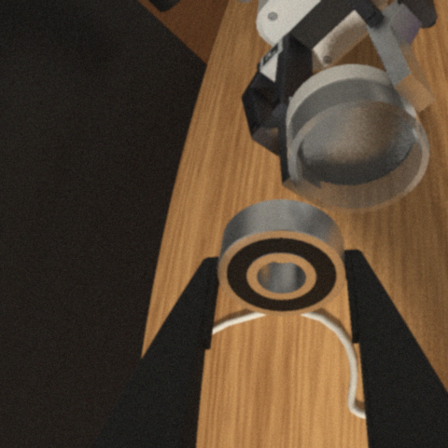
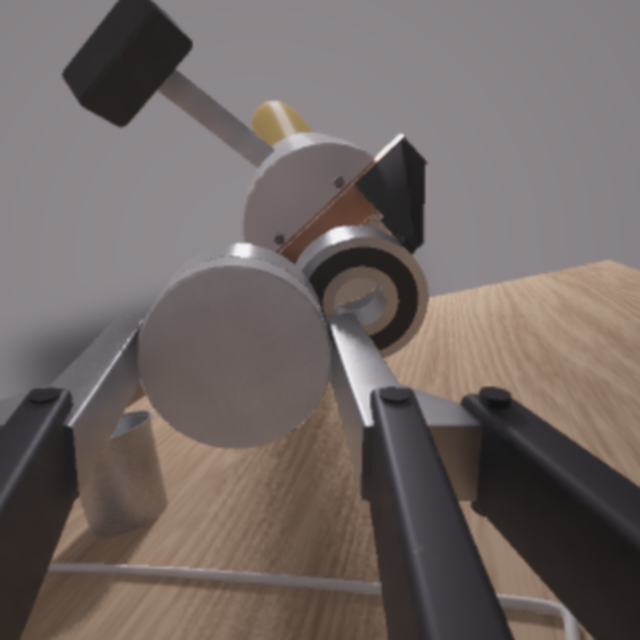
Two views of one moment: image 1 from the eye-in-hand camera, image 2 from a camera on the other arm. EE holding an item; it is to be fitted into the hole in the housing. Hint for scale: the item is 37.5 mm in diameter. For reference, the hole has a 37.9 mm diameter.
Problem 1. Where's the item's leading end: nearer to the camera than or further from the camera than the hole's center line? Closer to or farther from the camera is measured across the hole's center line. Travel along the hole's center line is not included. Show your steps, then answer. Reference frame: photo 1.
Photo 1: leading end at x=282, y=247, hole at x=359, y=162
Photo 2: leading end at x=360, y=302, hole at x=239, y=325
Let g be the gap along the axis, d the offset away from photo 1's camera, and s the offset to the right in photo 1
s ≈ -26.2 mm
In photo 1 it looks 19.7 mm out along the axis: 0.62 g + 0.78 d + 0.12 s = 19.7
In photo 2 it looks 11.0 mm out along the axis: 0.33 g - 0.6 d - 0.73 s = 11.0
Solving: g = 11.7 mm, d = 20.0 mm
Answer: Further
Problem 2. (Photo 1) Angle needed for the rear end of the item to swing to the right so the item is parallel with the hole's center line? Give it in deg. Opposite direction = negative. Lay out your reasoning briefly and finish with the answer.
Leading end at x=282, y=247
10 mm back along its center line: x=281, y=270
If it were straight, that would be at x=283, y=272
The difference has a component of 1.4 px to the left
At about 3.4 px/mm, that's 1.4 / 3.4 = 0.4 mm
Its rear end leans asin(0.4 / 10) = 2° that way, so its leading end points to the right
Answer: +2
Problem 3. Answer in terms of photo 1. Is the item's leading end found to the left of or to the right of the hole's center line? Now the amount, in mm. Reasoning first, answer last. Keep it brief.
Leading end at x=282, y=247, hole at x=359, y=162
Gap along the axis ≈ 12.1 mm
Pushed straight in, it lands at x=281, y=219
Its miss has a component of 84.8 px to the left
Scale that way ≈ 3.24 px/mm
Offset = 84.8 / 3.24 = 26.2 mm
Answer: Left, 26.2 mm
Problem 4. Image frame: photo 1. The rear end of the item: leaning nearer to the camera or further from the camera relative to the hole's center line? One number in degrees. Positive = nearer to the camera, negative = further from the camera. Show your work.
If it were straight, the item would be seen about 47° from end-on
It's seen about 44° from end-on
Its rear end leans 47 - 44 = 3° nearer to the camera, so its leading end points further from the camera
Answer: +3
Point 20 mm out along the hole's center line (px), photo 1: x=370, y=207
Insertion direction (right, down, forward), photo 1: [-0.08, -0.78, 0.62]
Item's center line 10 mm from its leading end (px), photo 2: x=354, y=290
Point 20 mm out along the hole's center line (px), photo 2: x=242, y=302
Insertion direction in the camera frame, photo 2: [-0.02, 0.22, -0.98]
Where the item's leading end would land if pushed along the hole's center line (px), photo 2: x=368, y=316
